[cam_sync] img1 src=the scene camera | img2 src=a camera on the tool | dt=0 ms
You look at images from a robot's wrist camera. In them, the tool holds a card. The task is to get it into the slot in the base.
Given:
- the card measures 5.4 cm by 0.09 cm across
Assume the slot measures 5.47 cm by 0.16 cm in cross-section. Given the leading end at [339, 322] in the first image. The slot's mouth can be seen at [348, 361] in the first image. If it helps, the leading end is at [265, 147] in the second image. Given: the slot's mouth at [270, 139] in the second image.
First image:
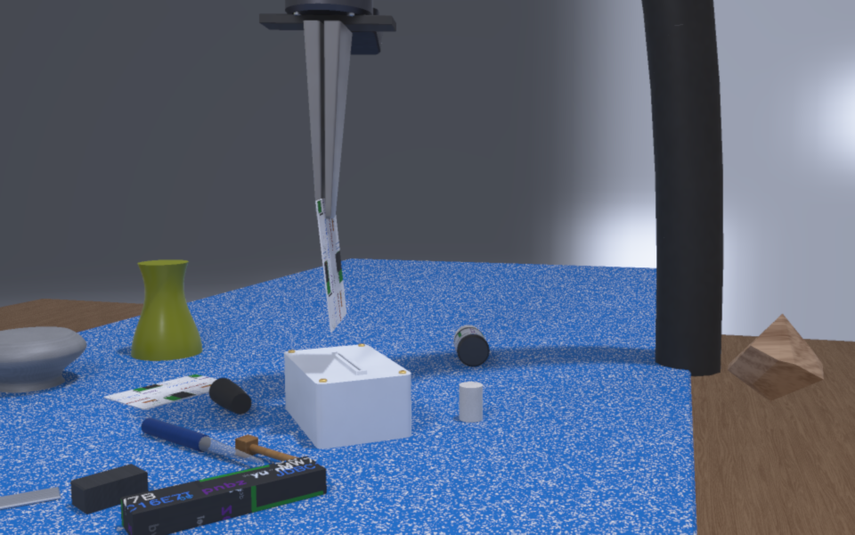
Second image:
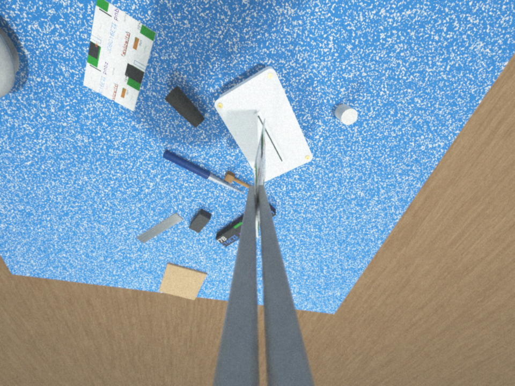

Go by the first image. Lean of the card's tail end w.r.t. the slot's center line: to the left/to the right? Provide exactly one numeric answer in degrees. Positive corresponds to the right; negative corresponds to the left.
-5.1
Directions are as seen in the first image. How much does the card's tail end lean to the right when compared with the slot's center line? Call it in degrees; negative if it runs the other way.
-5.1
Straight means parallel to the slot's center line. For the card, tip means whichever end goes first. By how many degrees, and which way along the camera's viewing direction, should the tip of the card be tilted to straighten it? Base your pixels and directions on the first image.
2.0° toward the camera
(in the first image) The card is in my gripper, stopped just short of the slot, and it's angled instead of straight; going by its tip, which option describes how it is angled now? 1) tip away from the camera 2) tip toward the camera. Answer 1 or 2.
1
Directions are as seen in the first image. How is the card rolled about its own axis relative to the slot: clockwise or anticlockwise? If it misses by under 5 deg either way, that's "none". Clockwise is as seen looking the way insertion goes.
Clockwise
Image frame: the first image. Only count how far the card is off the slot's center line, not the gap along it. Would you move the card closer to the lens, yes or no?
Yes
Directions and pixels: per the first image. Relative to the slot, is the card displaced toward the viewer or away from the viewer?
Away from the viewer
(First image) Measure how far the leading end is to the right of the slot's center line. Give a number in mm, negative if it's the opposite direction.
-6.0
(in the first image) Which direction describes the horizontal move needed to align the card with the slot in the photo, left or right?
Right
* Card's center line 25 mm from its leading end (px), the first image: [335, 287]
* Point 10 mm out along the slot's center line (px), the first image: [348, 346]
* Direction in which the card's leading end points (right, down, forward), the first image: [0.09, 0.98, 0.17]
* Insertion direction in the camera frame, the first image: [0.00, 0.99, 0.12]
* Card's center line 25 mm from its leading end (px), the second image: [263, 160]
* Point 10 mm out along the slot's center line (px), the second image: [271, 143]
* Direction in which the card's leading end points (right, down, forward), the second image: [0.09, -0.57, 0.81]
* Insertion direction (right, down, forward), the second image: [0.01, -0.53, 0.85]
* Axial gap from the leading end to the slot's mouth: 26.2 mm
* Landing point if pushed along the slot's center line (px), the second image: [264, 138]
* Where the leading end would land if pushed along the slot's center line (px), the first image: [339, 360]
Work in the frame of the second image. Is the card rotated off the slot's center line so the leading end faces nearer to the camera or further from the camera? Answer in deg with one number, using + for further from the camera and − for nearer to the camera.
-2.6
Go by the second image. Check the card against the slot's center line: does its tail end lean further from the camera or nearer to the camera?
Further
